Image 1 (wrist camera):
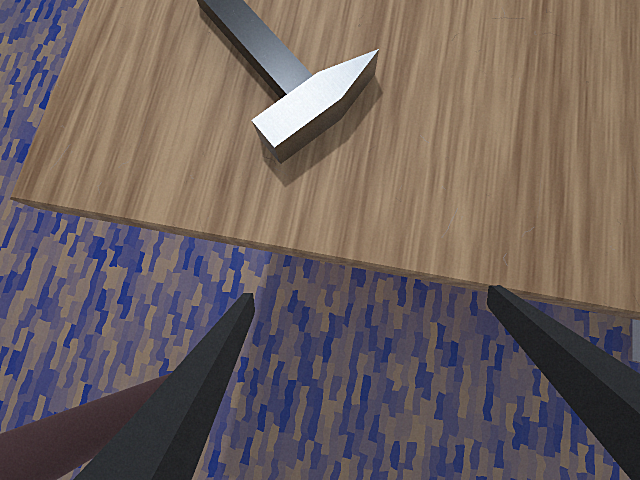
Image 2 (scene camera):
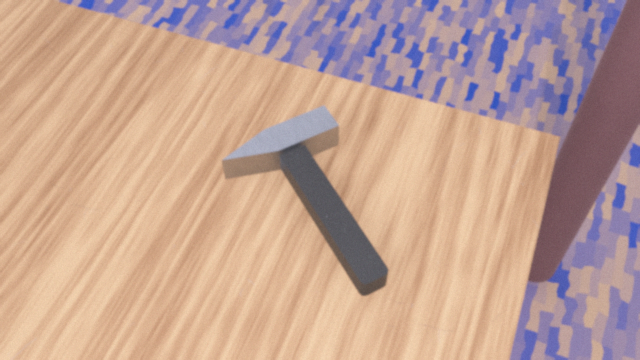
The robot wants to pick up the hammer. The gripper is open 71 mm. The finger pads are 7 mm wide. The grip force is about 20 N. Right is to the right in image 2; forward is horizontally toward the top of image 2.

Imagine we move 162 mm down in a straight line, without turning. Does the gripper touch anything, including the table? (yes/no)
yes
